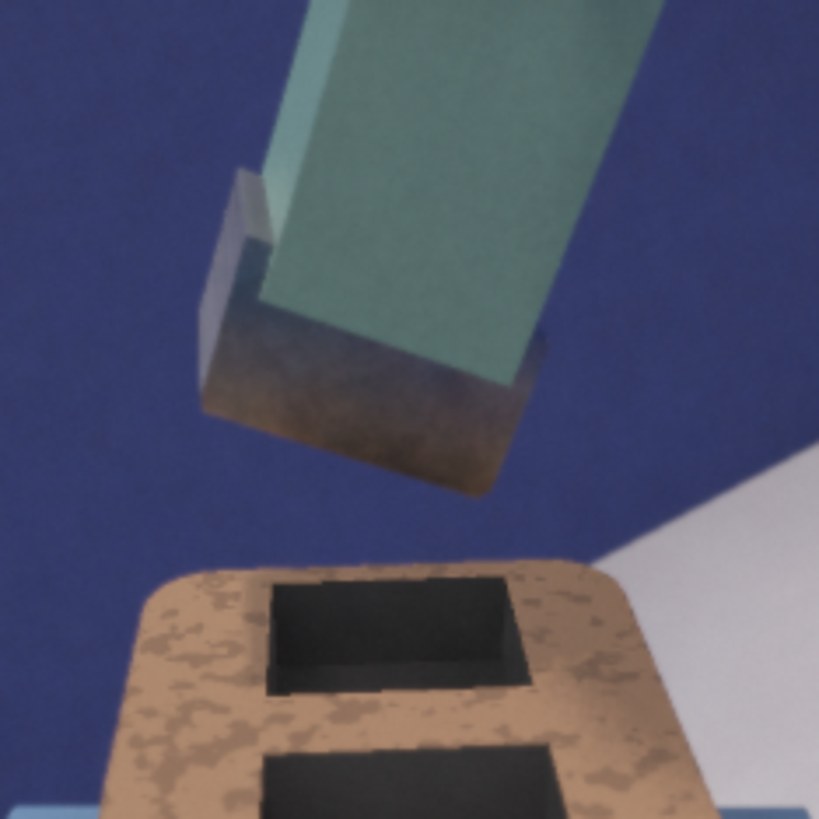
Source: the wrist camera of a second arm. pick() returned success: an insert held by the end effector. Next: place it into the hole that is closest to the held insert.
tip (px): (334, 408)
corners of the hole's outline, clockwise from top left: (271, 583), (504, 575), (534, 686), (265, 696)
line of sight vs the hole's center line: 64 degrees
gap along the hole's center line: 19.5 mm
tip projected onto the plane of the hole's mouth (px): (345, 658)
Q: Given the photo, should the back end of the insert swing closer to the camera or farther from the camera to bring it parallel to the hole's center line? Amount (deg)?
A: closer, 1 degree
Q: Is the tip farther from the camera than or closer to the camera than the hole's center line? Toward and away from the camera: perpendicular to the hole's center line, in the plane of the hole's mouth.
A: closer
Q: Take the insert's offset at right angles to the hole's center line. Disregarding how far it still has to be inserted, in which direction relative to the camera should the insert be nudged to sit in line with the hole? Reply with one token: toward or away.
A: away
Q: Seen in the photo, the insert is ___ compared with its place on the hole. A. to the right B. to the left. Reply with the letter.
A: B
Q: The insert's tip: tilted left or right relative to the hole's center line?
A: left
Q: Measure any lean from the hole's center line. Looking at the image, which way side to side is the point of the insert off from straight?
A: Left
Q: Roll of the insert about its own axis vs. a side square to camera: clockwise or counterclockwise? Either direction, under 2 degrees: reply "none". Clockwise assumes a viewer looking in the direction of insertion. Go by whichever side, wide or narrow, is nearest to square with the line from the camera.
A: counterclockwise
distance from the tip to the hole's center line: 5.9 mm
